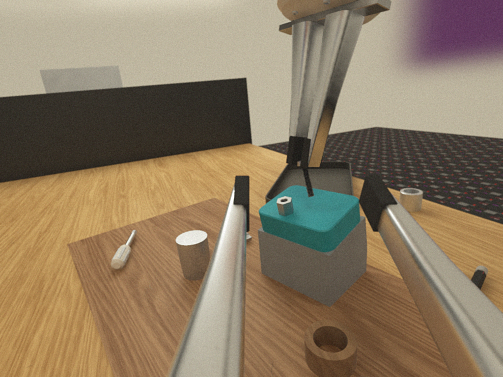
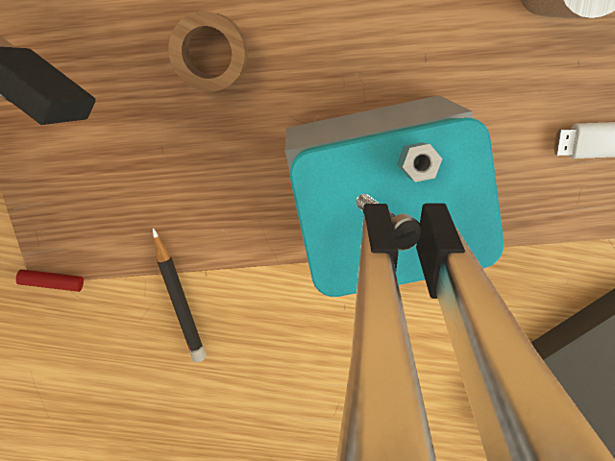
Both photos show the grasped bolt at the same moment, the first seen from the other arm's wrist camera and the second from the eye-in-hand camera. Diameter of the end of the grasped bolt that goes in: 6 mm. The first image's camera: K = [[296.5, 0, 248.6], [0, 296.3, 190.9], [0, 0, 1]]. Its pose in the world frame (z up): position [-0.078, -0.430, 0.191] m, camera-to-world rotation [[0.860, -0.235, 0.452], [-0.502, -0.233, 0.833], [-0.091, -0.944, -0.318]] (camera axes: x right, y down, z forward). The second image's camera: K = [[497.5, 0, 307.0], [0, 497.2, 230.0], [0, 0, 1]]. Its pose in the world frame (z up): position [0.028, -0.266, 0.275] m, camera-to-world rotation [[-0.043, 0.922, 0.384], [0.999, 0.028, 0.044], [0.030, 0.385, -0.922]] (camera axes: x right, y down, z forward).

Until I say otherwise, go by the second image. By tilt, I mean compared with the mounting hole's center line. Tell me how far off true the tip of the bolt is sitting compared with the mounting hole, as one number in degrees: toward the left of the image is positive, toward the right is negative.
19.7°
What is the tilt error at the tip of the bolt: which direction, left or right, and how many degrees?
Left, 19.7°
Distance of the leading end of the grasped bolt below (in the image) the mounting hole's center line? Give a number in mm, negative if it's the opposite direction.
14
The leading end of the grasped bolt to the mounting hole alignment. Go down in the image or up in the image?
Up
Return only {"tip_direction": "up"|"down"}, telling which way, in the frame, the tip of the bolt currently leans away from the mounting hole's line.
{"tip_direction": "up"}
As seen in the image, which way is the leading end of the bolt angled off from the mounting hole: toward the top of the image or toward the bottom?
top
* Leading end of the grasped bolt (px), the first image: (311, 196)
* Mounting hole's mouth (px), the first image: (284, 200)
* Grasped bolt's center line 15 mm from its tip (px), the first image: (307, 180)
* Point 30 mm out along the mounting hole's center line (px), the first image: (278, 171)
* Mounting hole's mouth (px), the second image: (422, 163)
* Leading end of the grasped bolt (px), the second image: (362, 200)
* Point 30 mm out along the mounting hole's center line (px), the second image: (442, 170)
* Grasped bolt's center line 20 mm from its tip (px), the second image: (387, 219)
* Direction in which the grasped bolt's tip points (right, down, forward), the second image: [-0.33, -0.38, 0.86]
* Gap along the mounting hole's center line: 5 mm
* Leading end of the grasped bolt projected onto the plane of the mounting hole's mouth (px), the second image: (361, 199)
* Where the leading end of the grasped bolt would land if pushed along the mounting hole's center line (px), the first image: (311, 200)
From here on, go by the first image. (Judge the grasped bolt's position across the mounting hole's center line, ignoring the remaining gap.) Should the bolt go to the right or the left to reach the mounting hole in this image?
The left
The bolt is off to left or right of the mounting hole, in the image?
Right
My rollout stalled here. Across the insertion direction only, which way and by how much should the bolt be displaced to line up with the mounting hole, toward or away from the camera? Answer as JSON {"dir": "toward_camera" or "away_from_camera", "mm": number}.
{"dir": "away_from_camera", "mm": 10}
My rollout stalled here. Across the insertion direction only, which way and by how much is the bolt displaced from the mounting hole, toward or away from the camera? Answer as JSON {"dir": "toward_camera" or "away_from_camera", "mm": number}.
{"dir": "toward_camera", "mm": 10}
